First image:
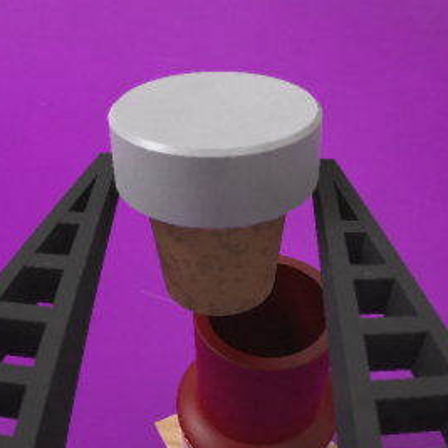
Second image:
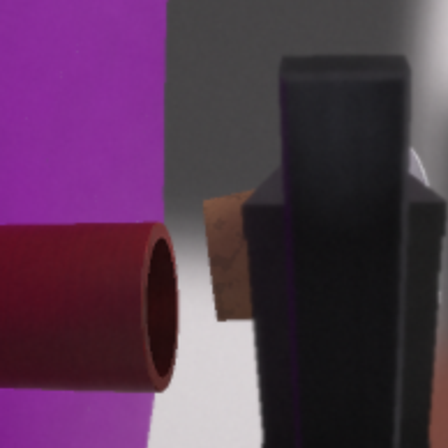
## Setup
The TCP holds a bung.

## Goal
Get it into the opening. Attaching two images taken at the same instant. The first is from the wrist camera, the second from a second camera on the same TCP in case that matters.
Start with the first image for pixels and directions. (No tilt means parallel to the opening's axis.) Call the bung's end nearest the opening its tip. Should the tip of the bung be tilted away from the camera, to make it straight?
Yes
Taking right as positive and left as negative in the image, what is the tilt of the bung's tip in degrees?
2°
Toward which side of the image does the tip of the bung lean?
Right
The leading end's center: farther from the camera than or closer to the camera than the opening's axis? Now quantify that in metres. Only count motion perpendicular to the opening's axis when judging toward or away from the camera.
closer, 0.001 m
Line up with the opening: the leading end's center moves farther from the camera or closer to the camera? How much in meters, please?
farther, 0.001 m
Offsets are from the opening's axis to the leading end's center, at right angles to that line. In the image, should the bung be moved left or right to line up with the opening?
Right
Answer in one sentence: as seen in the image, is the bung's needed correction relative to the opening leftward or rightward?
Its needed correction is rightward.
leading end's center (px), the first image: x=219, y=278
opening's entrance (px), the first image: x=268, y=306
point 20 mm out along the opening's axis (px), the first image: x=273, y=253
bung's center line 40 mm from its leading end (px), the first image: x=215, y=124
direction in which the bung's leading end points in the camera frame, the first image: [-0.01, 0.90, 0.43]
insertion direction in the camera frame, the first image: [-0.04, 0.82, 0.58]
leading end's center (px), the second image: x=209, y=260
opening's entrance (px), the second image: x=162, y=307
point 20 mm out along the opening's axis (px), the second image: x=251, y=306
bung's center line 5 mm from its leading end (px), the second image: x=233, y=258
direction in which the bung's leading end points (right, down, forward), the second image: [-0.98, 0.11, -0.15]
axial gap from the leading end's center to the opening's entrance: 0.012 m
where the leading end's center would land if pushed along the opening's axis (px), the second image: x=155, y=261
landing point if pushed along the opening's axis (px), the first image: x=219, y=309
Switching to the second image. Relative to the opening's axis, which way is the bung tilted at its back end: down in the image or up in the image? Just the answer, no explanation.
up
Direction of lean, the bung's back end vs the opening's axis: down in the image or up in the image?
up
